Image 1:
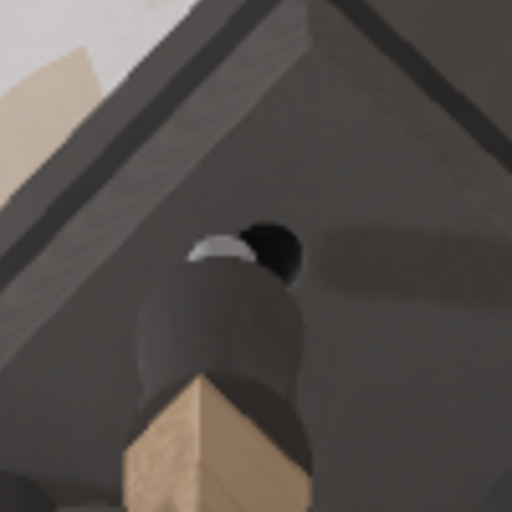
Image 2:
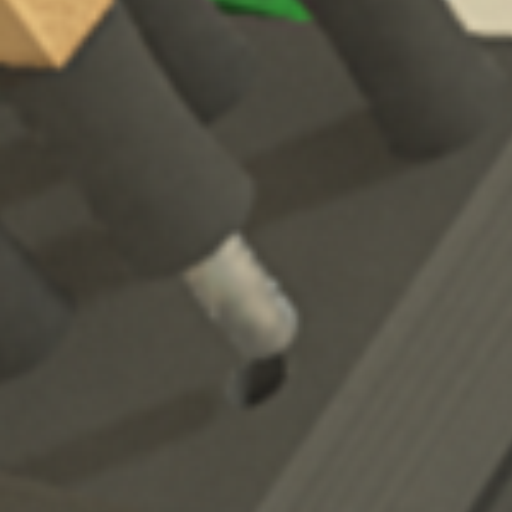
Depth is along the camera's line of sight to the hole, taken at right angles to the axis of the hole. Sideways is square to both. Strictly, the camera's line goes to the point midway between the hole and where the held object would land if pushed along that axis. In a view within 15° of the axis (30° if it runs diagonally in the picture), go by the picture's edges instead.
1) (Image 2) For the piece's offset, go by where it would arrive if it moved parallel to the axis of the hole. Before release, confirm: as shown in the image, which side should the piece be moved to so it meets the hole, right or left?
Left
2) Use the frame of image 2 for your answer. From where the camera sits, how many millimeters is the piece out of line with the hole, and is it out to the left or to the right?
3.3 mm, to the right
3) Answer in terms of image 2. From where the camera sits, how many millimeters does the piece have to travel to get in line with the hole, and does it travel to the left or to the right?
3.3 mm, to the left
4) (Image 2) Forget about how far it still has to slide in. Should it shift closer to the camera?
No
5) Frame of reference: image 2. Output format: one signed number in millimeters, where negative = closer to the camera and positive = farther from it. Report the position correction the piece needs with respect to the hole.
2.1
